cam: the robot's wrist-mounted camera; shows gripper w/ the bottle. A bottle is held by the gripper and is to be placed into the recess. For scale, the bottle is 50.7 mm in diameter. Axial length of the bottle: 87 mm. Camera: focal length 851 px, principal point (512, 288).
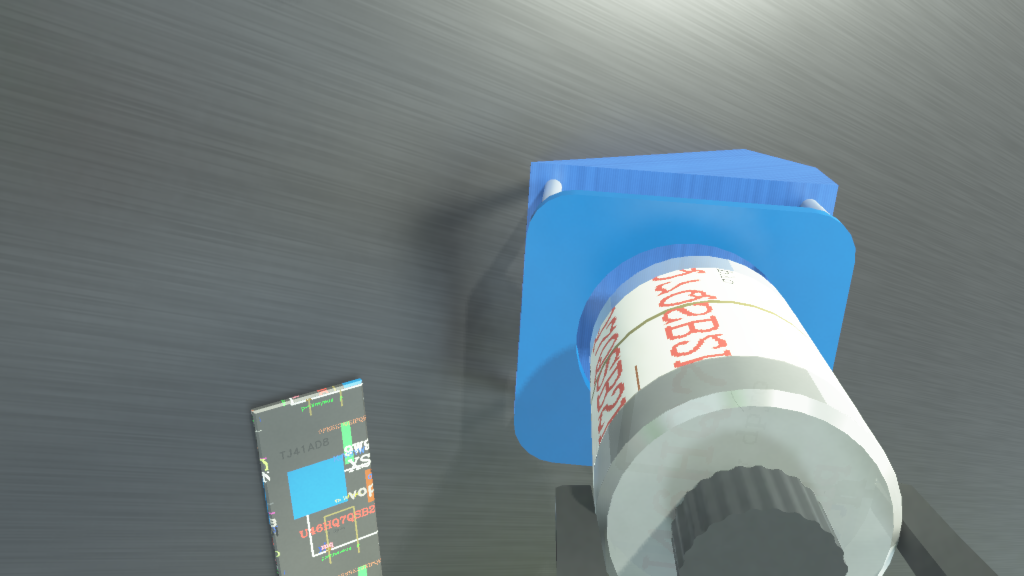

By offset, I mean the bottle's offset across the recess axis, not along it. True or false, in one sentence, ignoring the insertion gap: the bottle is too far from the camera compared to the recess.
False, it is not too far from the camera.
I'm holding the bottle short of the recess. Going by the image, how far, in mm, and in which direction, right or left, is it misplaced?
2.0 mm, right
